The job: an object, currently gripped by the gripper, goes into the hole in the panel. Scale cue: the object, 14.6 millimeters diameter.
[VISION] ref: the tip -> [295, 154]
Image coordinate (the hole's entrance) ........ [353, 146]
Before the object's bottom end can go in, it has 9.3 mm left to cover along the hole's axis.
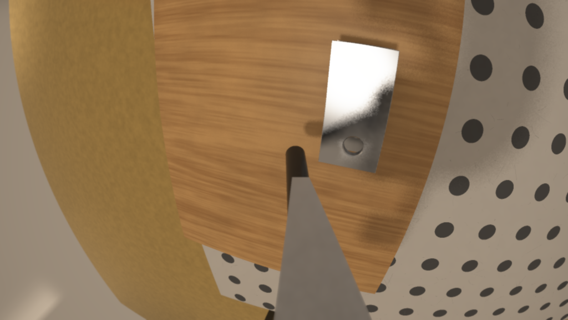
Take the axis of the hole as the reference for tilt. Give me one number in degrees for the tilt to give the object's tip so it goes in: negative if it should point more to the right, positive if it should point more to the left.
-19°
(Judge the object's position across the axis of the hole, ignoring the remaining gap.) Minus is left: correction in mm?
37 mm
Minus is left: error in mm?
-37 mm
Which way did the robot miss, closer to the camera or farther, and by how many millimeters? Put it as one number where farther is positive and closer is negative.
+21 mm
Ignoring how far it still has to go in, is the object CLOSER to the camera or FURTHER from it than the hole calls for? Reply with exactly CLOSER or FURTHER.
FURTHER
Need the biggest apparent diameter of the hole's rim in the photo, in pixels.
20
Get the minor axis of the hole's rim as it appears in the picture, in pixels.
18
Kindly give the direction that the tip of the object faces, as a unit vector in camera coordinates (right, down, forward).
[0.00, -0.48, 0.88]
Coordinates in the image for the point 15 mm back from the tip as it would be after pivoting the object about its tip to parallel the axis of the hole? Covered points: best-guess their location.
[289, 163]
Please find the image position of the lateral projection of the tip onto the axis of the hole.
[352, 151]
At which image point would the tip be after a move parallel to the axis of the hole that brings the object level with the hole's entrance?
[298, 149]
